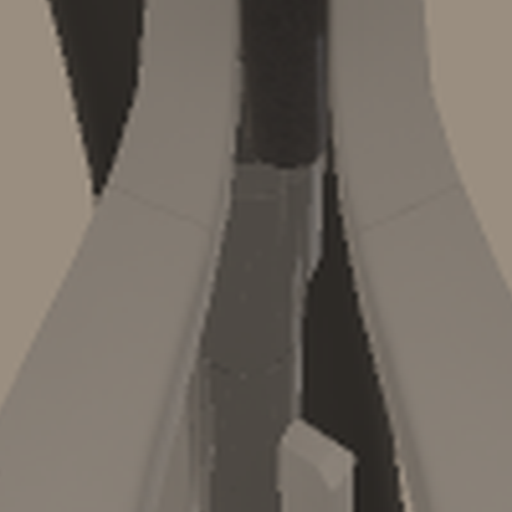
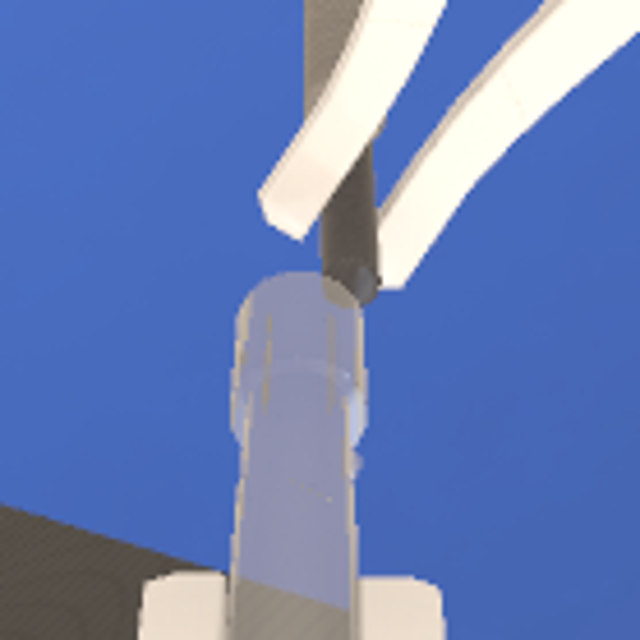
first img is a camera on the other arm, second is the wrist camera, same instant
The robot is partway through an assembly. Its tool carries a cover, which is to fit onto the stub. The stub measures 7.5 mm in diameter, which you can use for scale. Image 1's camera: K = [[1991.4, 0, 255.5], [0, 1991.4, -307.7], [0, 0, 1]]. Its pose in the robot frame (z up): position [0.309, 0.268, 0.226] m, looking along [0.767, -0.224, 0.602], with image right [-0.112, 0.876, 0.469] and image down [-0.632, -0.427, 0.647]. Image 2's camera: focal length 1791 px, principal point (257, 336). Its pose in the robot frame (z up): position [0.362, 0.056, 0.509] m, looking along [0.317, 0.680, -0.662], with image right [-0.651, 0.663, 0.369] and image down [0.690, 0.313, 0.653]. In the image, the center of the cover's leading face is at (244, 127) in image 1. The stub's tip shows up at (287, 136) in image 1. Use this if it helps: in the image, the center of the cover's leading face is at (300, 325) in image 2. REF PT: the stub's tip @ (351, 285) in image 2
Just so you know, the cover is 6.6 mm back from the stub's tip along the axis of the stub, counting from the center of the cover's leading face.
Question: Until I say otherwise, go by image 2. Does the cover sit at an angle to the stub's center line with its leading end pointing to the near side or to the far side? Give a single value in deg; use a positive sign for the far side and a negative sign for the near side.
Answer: +2
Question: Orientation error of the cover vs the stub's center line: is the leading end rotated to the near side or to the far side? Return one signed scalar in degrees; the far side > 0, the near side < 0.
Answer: +2
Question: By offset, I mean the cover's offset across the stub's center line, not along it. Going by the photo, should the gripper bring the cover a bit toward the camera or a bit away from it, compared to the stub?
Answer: A bit toward the camera, 2 mm.
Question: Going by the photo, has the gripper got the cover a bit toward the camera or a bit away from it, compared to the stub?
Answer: A bit away from the camera, 2 mm.
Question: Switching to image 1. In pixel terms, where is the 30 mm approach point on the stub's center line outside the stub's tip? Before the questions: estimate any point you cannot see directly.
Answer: (292, 296)
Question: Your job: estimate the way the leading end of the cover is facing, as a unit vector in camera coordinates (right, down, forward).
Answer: [0.00, -0.72, -0.70]
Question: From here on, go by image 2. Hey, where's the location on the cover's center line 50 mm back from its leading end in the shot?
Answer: (293, 572)
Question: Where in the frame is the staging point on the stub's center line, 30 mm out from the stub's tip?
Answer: (356, 420)
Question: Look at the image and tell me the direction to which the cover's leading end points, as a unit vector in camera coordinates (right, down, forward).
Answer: [0.03, -0.49, 0.87]
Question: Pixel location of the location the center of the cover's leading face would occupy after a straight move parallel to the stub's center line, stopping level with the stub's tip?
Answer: (300, 298)
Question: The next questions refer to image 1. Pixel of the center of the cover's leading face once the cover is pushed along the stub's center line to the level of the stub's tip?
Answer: (242, 89)
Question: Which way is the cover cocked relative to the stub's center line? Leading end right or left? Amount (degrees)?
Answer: Right, 2 deg
